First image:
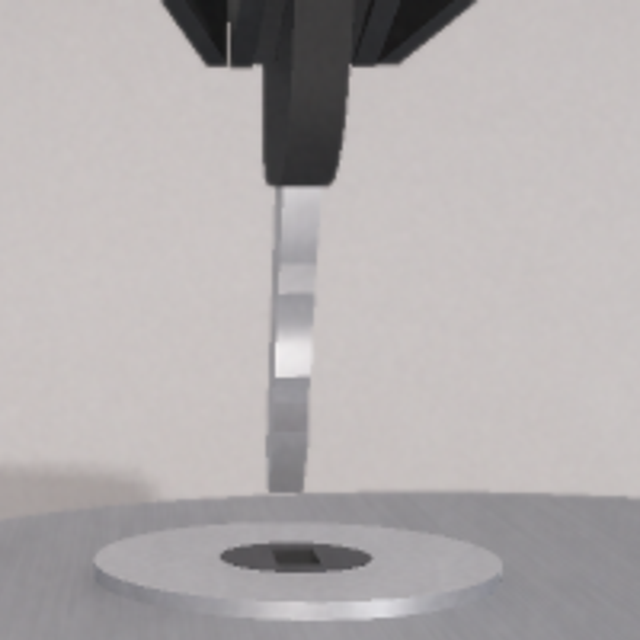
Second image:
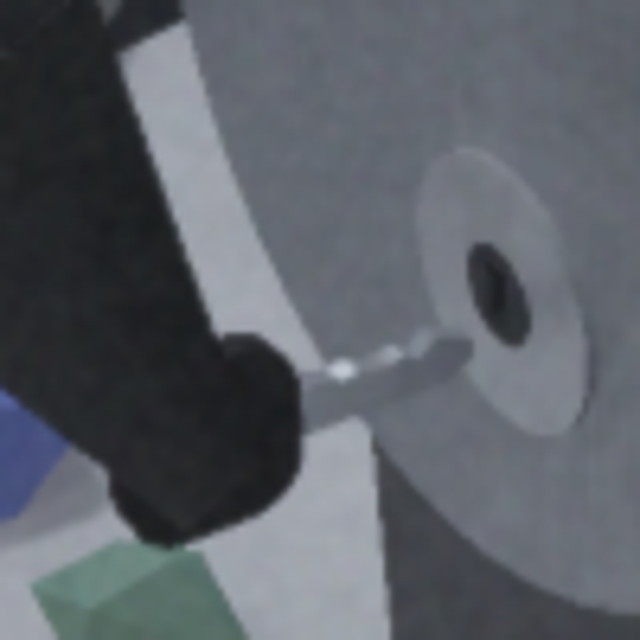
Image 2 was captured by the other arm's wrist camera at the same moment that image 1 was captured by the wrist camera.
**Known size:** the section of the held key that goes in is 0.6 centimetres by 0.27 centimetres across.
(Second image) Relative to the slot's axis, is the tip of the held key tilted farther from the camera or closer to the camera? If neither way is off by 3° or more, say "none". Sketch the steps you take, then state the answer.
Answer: Tip at (467, 342)
20 mm back along its center line: (303, 403)
If it were straight, that would be at (303, 411)
The difference has a component of 2.9 px closer to the camera
At about 3.53 px/mm, that's 2.9 / 3.53 = 0.8 mm
Its rear end leans asin(0.8 / 20) = 2° that way, so its tip points farther from the camera
=> none
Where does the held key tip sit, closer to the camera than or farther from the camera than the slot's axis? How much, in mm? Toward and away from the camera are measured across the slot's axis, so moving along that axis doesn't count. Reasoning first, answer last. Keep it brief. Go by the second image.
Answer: The second image: tip at (467, 342), slot at (498, 295)
The first image: tip at (285, 490), slot at (295, 557)
Let g be the gap along the axis, d the offset away from the second image's camera, and s the offset downward in the second image
s ≈ 3.3 mm
In the second image it looks 4.9 mm out along the axis: 0.9 g + 0.45 d = 4.9
In the first image it looks -1.1 mm across the axis (right is positive): 0.7 d - 0.72 s = -1.1
Solving: g = 4.5 mm, d = 1.8 mm
=> Farther, 1.8 mm
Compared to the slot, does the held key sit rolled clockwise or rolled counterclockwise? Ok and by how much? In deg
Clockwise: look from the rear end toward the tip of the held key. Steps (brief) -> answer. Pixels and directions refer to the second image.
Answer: Across its tip, its midline runs from (467, 334) to (467, 349)
Matched to the slot, that would run from (467, 335) to (467, 349)
So it's rolled about 1° counterclockwise
=> Counterclockwise, 1°
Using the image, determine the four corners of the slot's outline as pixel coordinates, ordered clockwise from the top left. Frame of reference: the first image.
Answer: (270, 549), (312, 549), (322, 565), (277, 565)
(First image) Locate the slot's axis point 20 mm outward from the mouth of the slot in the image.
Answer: (309, 275)
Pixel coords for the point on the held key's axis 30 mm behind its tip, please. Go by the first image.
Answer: (303, 41)
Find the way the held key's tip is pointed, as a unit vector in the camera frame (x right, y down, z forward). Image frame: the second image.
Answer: [0.79, -0.32, 0.52]
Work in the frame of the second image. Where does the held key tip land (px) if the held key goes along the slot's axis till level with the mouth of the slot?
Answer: (503, 327)
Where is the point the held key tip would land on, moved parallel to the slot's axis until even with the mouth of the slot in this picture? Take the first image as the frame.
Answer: (282, 548)
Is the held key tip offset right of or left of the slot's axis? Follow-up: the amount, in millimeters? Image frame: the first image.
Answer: Left, 1.1 mm
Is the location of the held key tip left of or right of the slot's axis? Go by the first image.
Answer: Left
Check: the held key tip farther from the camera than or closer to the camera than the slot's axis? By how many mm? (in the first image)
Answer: Farther, 3.6 mm
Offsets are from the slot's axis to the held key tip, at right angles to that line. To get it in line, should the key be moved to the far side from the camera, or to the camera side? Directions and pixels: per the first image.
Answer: To the camera side, 3.6 mm.
